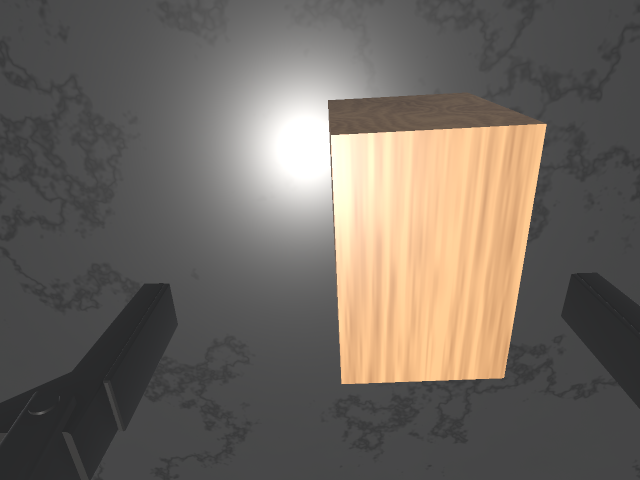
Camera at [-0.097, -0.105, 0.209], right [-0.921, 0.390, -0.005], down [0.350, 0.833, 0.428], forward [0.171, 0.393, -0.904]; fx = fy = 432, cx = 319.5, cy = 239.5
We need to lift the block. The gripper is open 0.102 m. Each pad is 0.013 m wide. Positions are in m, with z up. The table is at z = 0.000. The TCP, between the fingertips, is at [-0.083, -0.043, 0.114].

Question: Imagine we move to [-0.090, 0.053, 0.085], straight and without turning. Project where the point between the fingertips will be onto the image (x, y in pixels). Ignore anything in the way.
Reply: [458, 438]

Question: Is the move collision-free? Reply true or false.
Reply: true
